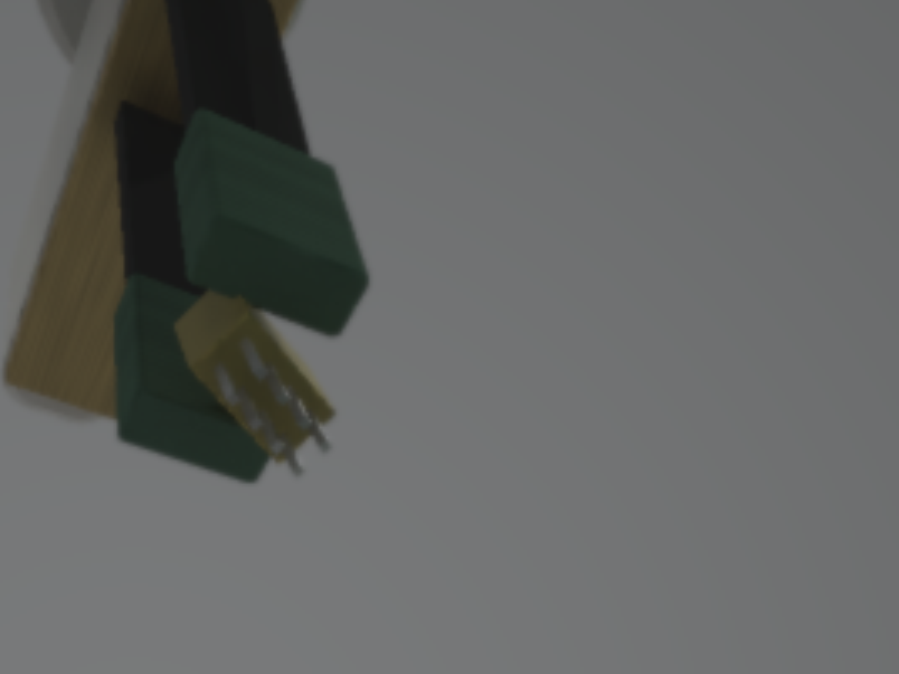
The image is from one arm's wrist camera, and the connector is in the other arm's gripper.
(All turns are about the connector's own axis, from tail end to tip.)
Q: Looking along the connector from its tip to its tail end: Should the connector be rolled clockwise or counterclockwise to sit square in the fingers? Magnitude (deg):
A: 25.5 degrees counterclockwise
